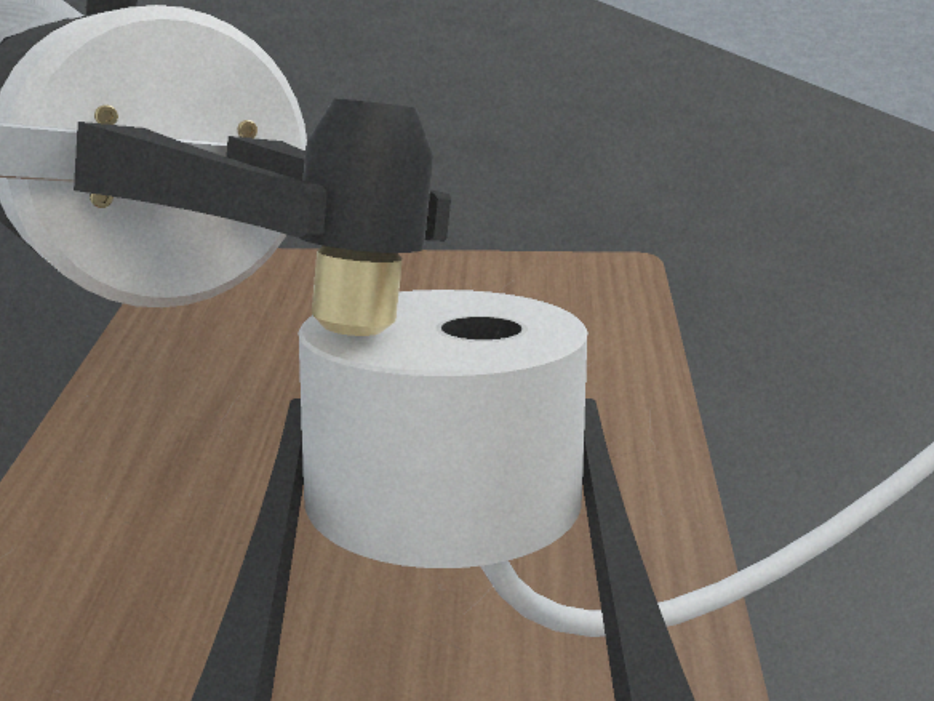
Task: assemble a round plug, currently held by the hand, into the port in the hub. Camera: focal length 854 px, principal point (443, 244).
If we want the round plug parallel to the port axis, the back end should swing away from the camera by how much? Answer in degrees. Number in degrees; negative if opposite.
-4

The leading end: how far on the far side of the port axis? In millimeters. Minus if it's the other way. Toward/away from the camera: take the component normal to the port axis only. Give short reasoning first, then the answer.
Leading end at (352, 328), port at (481, 328)
Gap along the axis ≈ 2.3 mm
Pushed straight in, it lands at (353, 342)
Its miss has a component of 13.1 px closer to the camera
Scale that way ≈ 1.79 px/mm
Offset = 13.1 / 1.79 = 7.3 mm
Final answer: -7.3

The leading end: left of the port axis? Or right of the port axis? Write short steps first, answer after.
Leading end at (352, 328), port at (481, 328)
Gap along the axis ≈ 2.3 mm
Pushed straight in, it lands at (353, 342)
Its miss has a component of 128.6 px left
Scale that way ≈ 6.06 px/mm
Offset = 128.6 / 6.06 = 21.2 mm
Final answer: left

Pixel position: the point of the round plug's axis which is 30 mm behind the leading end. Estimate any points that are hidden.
(371, 140)

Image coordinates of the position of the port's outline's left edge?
(441, 328)

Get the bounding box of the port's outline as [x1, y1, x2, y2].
[441, 316, 522, 340]

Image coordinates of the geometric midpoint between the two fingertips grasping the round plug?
(383, 216)

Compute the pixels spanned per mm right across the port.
5.9

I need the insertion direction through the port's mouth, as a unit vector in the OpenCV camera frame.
[0.00, 0.98, 0.19]

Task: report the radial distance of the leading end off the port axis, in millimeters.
22.5 mm
